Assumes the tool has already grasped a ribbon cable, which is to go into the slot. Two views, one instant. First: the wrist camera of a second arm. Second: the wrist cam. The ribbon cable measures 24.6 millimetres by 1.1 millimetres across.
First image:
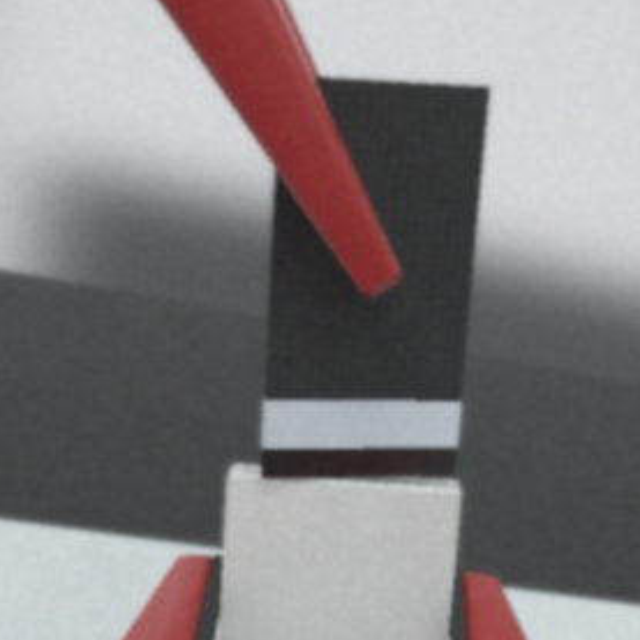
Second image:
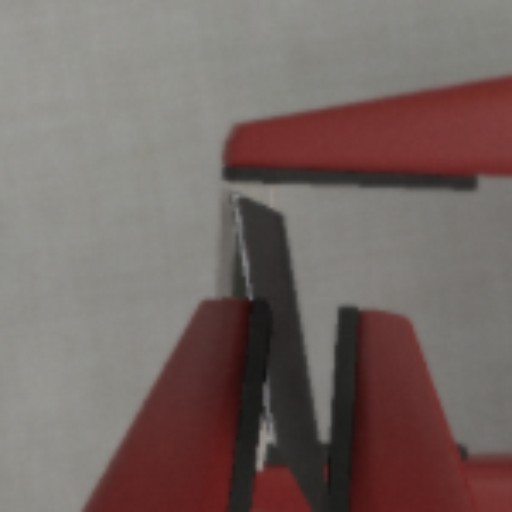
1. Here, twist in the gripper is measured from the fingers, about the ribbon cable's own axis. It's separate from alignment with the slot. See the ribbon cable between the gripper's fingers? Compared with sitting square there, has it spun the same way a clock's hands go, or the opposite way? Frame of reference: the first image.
It has spun the opposite way to a clock's hands, by 14°.

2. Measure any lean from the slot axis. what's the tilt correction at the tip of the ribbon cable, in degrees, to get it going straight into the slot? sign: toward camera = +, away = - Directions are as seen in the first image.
+7°

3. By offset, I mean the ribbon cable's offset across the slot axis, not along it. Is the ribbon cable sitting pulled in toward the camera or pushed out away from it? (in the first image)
Pulled in toward the camera, 1 mm.

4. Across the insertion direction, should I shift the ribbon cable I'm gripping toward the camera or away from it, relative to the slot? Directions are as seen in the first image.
I should shift it away from the camera.

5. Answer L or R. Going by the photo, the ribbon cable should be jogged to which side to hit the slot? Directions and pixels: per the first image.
L

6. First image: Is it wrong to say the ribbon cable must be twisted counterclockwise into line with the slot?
Yes

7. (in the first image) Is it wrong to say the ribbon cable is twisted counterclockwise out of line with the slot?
No

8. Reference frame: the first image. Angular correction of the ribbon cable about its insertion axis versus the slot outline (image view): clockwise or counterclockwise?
clockwise
